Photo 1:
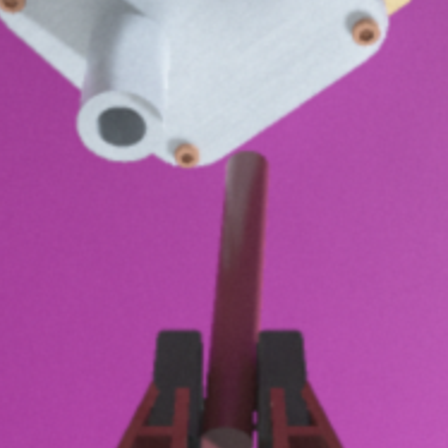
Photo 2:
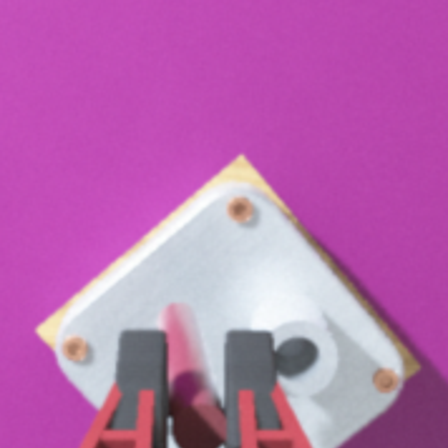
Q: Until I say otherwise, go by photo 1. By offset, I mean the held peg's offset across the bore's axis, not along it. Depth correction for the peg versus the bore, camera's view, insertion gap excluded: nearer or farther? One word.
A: nearer
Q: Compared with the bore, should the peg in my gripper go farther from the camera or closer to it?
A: It should go closer to the camera.
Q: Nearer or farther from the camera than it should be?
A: farther
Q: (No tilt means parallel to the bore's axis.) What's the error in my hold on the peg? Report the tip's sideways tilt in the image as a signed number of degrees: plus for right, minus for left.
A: 3°
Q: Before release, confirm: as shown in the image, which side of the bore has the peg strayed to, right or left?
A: Right
